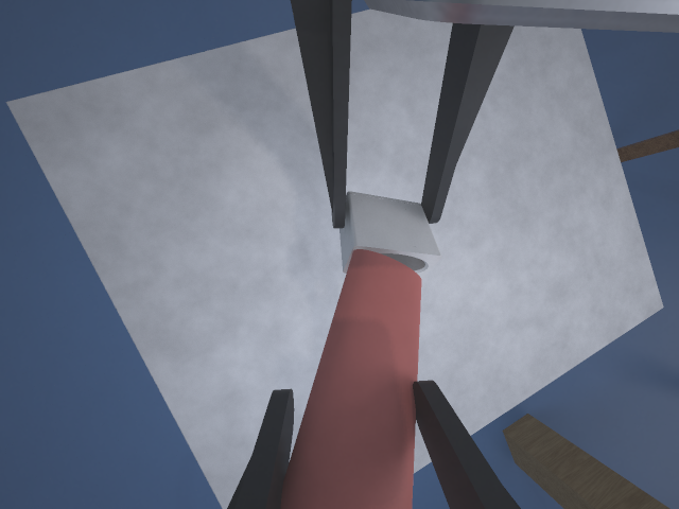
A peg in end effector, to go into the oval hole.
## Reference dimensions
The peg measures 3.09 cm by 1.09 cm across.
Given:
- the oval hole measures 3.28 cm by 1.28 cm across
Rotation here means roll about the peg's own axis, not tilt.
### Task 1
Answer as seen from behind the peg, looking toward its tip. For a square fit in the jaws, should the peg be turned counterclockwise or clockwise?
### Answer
Counterclockwise

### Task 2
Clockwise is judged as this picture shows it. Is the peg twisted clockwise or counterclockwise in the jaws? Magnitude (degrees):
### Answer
21.0 degrees clockwise
